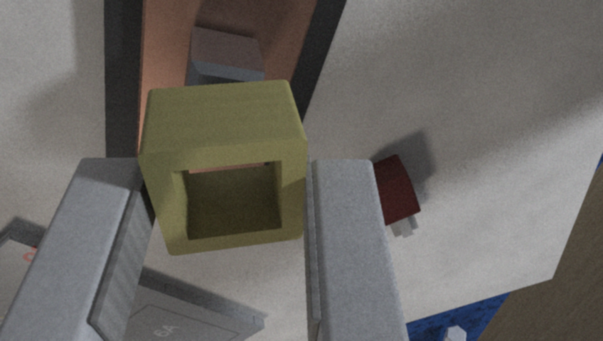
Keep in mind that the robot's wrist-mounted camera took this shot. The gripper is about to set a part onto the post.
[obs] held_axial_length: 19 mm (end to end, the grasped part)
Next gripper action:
Twist the part 15.4° clockwise, as seen from its back end. Then guide it straight on.
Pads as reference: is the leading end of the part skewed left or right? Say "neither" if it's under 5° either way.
left
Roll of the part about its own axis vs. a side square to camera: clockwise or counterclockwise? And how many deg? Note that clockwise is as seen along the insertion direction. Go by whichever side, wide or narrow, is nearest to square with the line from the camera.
1.4° counterclockwise
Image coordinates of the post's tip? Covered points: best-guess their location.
(223, 102)
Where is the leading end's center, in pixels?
(226, 138)
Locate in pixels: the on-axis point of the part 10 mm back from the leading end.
(229, 170)
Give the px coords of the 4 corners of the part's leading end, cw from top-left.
(146, 88), (288, 78), (287, 176), (173, 189)
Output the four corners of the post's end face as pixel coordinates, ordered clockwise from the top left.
(199, 73), (256, 83), (244, 127), (192, 120)
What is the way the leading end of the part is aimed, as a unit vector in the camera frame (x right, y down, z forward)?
[-0.19, -0.68, 0.71]
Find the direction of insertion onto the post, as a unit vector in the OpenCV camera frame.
[-0.19, -0.68, 0.71]
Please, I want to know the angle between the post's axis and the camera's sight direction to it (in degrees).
33.2
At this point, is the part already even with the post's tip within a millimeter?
no
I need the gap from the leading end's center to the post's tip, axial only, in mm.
13.7
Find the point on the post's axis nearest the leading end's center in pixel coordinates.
(226, 138)
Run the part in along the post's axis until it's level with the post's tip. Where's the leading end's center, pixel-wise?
(223, 102)
